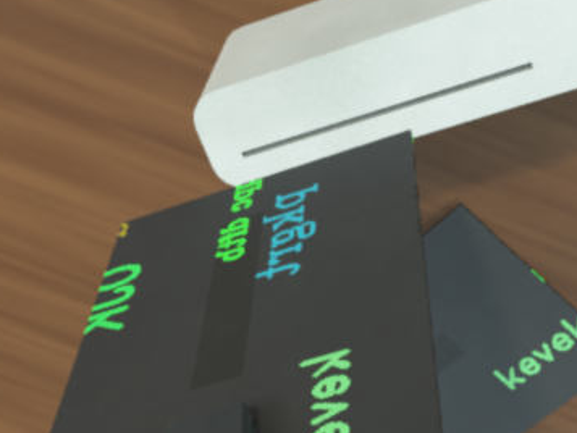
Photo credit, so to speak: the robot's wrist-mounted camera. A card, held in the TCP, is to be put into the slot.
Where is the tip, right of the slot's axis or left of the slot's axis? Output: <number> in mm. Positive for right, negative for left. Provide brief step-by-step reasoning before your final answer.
Tip at (263, 179), slot at (382, 111)
Gap along the axis ≈ 12.8 mm
Pushed straight in, it lands at (271, 149)
Its miss has a component of 101.1 px left
Scale that way ≈ 5.53 px/mm
Offset = 101.1 / 5.53 = 18.3 mm
Answer: -18.3
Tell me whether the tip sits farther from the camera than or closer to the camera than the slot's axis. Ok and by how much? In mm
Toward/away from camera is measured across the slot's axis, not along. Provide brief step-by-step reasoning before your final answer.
Tip at (263, 179), slot at (382, 111)
Gap along the axis ≈ 12.8 mm
Pushed straight in, it lands at (271, 149)
Its miss has a component of 58.4 px farther from the camera
Scale that way ≈ 5.1 px/mm
Offset = 58.4 / 5.1 = 11.5 mm
Answer: farther, 11.5 mm
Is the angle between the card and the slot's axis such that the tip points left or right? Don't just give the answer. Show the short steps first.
Tip at (263, 179)
50 mm back along its center line: (240, 336)
If it were straight, that would be at (218, 331)
The difference has a component of 22.1 px right
At about 7.16 px/mm, that's 22.1 / 7.16 = 3.1 mm
Its tail end leans asin(3.1 / 50) = 4° that way, so its tip points left
Answer: left
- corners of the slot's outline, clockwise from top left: (246, 150), (525, 63), (527, 70), (249, 156)
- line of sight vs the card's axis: 26°
